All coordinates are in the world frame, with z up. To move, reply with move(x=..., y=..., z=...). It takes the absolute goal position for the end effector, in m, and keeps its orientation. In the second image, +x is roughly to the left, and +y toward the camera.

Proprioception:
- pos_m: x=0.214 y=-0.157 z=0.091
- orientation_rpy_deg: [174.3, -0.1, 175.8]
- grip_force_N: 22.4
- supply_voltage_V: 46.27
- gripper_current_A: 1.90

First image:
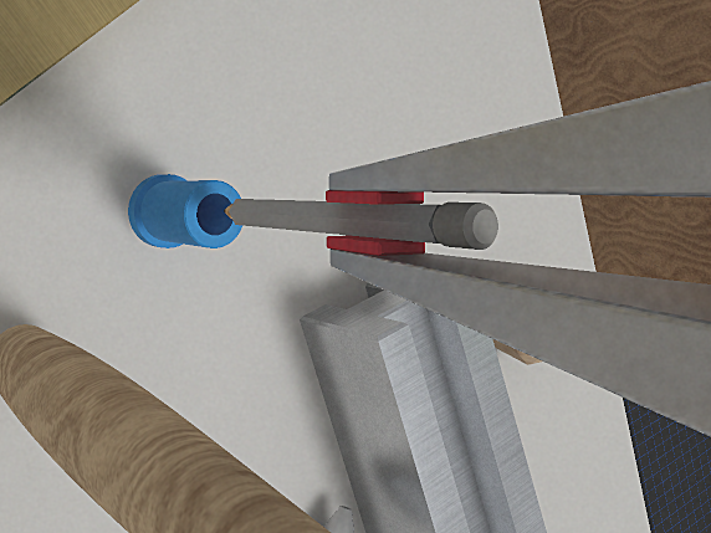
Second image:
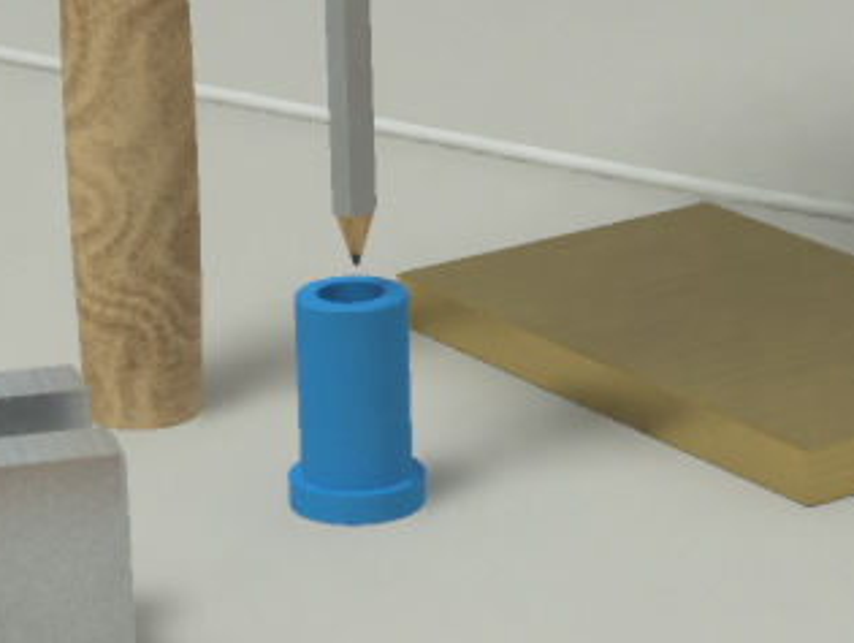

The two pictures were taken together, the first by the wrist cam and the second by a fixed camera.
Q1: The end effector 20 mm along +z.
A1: move(x=0.214, y=-0.157, z=0.111)
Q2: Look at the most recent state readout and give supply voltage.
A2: 46.27 V
